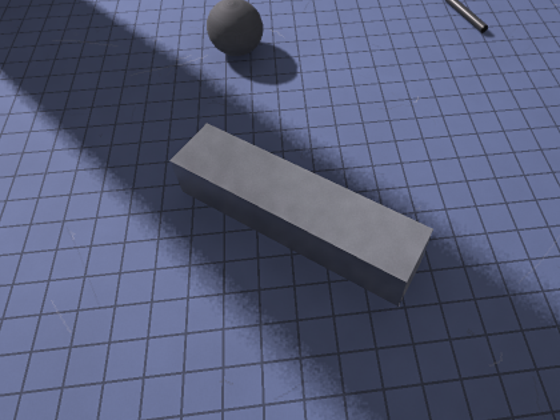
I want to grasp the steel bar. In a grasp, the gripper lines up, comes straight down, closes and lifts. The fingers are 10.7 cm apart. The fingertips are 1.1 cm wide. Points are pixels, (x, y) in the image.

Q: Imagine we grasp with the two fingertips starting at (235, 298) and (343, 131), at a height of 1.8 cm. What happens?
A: It's held firmly, and lifts cleanly.
